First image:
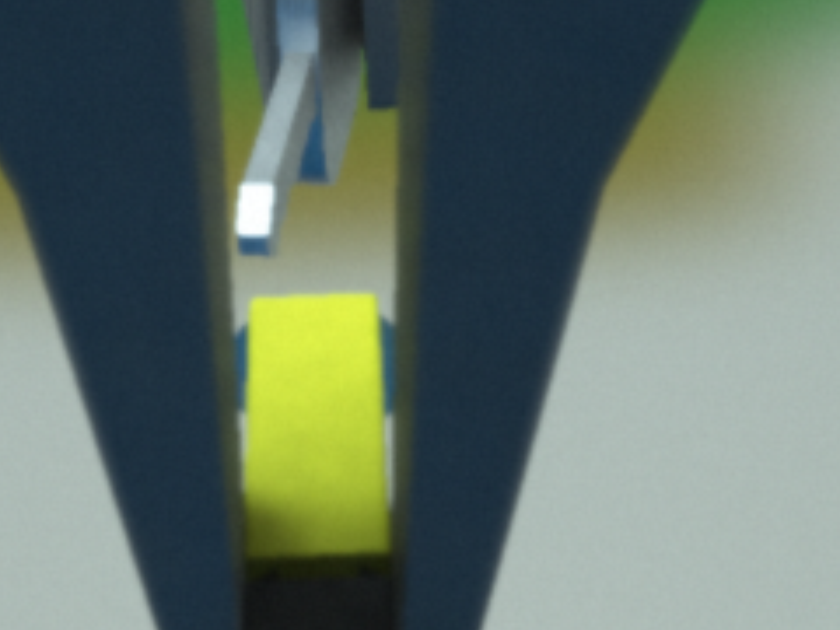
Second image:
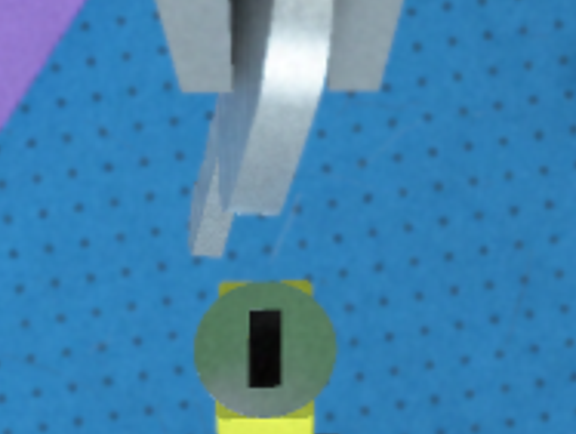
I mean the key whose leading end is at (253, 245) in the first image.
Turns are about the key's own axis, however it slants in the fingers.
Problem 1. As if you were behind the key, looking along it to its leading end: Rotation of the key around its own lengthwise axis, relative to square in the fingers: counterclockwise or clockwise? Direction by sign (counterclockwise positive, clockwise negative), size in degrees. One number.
0
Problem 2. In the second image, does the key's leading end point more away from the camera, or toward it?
Away
